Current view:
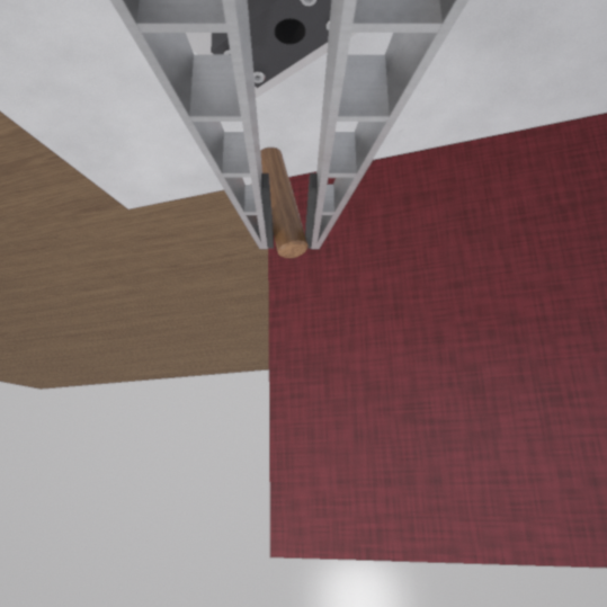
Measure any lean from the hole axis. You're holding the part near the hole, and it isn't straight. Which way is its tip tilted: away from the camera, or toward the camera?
away
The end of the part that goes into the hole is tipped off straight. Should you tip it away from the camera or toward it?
toward
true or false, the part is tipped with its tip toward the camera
false
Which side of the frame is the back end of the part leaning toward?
Right
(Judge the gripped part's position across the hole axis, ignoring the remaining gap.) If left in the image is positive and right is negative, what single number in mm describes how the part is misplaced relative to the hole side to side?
+8.6 mm
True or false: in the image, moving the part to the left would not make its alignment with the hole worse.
False
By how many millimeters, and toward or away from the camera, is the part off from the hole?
10.8 mm away from the camera.
